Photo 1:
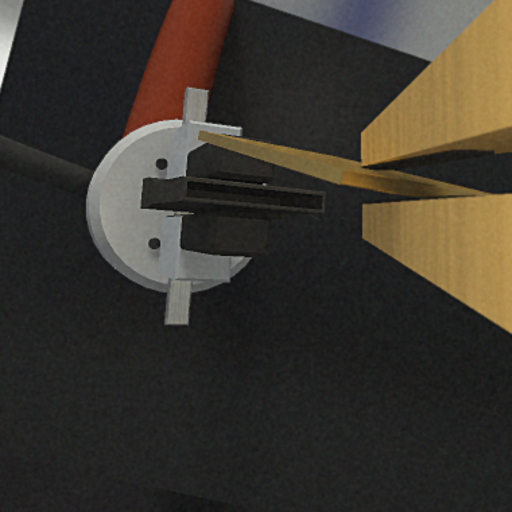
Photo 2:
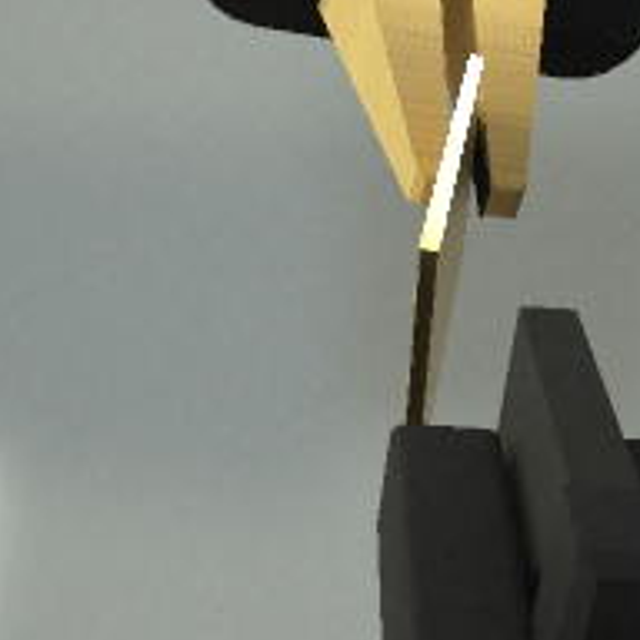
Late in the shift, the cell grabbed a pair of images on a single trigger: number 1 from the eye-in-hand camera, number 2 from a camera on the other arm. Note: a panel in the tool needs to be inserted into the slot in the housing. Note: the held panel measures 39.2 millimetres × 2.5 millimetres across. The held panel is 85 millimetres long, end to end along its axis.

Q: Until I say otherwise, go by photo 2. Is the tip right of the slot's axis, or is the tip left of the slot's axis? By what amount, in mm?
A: 11.4 mm left
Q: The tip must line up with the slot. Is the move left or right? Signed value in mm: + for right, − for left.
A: 11.4
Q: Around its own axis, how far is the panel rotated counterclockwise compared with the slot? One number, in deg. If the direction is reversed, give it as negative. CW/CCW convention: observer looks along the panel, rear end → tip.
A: -2.6
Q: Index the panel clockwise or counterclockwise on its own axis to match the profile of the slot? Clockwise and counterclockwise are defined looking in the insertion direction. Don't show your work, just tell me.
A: counterclockwise
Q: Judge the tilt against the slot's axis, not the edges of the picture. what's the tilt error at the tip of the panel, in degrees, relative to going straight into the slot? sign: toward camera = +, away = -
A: +2.9°
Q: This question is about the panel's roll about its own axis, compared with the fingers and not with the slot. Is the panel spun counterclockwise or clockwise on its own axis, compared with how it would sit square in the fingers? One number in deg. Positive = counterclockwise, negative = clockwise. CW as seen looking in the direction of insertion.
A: -8.3
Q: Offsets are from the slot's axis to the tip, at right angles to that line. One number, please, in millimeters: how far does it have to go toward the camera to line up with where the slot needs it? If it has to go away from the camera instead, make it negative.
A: -5.8 mm
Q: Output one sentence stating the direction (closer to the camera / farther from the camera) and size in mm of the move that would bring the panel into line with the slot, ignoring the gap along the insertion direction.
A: Move it 5.8 mm farther from the camera.
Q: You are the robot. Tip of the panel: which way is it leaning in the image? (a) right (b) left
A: b
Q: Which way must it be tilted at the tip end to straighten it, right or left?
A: right
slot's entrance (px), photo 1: [258, 196]
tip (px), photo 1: [269, 148]
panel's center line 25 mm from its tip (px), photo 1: [305, 157]
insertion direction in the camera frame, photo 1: [-0.53, 0.02, 0.85]
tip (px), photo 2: [417, 379]
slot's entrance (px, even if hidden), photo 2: [518, 453]
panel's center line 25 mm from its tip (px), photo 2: [436, 293]
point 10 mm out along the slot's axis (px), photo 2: [508, 409]
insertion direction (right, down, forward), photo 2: [-0.02, 0.48, -0.87]
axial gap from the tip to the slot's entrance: 12.2 mm
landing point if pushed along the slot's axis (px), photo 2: [423, 431]
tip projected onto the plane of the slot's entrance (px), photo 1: [253, 152]
